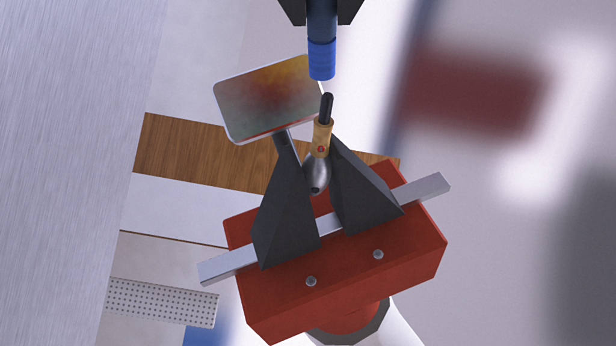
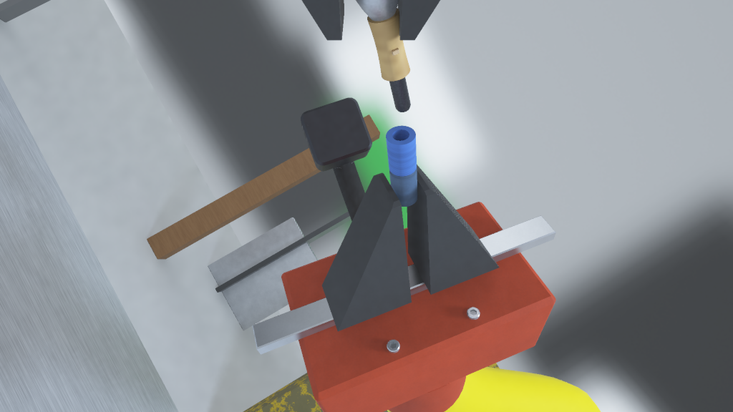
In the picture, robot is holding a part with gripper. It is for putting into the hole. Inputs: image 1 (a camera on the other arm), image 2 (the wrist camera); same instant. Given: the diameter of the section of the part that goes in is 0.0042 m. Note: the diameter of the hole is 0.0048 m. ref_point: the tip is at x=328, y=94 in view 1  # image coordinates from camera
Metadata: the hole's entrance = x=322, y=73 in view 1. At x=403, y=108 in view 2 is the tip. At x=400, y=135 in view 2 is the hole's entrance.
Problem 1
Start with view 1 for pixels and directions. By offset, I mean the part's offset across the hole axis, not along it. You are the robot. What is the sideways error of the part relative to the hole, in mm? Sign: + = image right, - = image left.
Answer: +1.9 mm
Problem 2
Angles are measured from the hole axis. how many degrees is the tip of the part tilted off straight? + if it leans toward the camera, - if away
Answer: -3°
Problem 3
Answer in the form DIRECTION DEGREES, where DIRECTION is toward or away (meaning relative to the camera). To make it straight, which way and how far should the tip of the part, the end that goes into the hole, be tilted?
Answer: toward 3
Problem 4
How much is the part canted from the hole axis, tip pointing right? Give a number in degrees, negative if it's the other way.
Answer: 7
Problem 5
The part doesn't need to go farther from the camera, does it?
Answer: Yes, it does.
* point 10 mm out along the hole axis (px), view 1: x=322, y=98
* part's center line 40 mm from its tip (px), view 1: x=315, y=176
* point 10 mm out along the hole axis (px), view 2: x=398, y=104
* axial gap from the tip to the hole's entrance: 7.2 mm
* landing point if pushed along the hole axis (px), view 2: x=404, y=130
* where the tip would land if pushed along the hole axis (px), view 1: x=328, y=76
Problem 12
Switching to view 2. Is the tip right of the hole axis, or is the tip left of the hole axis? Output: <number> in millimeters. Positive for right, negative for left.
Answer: 1.2
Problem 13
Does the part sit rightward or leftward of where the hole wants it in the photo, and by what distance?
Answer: Rightward, 1.2 mm
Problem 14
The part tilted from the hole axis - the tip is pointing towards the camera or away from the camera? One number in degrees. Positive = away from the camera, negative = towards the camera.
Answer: 0
